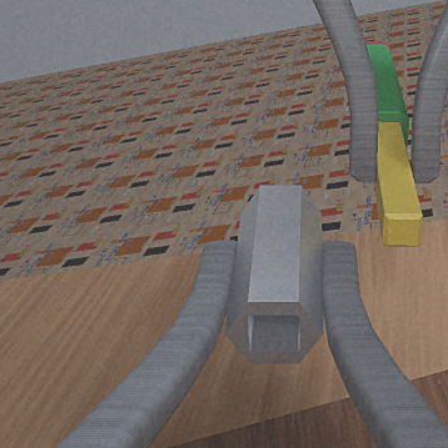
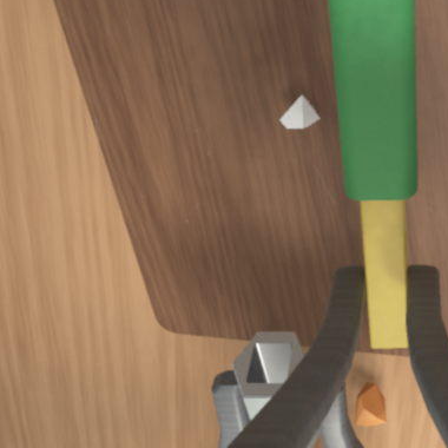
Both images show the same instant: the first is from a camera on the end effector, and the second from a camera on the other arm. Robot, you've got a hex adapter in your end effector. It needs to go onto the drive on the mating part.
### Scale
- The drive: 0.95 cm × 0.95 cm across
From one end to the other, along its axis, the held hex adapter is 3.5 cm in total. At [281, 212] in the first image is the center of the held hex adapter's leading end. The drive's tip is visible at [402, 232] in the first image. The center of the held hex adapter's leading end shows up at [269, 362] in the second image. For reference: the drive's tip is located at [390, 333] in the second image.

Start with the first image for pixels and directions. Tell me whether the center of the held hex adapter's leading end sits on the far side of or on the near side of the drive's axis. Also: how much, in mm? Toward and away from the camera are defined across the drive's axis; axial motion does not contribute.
8.6 mm to the near side
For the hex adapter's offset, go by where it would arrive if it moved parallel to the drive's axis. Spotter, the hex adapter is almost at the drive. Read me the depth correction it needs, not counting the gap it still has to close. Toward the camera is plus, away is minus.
-8.6 mm
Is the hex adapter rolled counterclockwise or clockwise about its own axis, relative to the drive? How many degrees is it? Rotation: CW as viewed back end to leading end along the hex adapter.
1° counterclockwise
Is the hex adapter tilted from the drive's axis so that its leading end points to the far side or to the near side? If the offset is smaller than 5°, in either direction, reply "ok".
Near side
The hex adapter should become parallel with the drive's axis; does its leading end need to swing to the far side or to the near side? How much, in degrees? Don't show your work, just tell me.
7° to the far side
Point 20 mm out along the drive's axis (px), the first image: [413, 287]
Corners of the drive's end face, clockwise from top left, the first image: [387, 218], [420, 218], [417, 246], [385, 245]
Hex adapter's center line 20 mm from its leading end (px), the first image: [277, 275]
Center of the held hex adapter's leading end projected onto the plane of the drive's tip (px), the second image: [269, 358]
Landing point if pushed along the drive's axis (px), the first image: [281, 208]
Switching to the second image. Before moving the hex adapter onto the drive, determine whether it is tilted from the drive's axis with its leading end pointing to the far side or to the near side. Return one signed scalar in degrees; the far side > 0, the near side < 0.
-6
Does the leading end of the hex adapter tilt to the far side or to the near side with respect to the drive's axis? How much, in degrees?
6° to the near side
